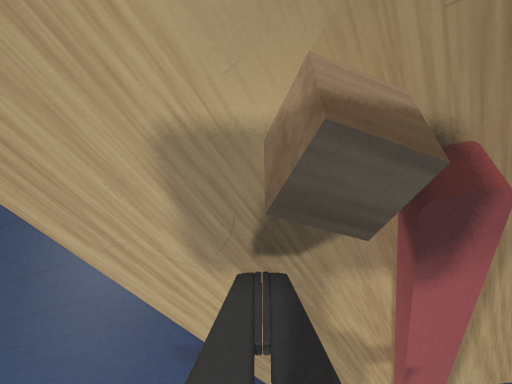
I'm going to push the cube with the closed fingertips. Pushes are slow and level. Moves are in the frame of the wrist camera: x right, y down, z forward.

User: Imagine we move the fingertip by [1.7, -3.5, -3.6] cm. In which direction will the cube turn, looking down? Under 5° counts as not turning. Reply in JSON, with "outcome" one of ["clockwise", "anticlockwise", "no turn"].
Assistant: {"outcome": "anticlockwise"}
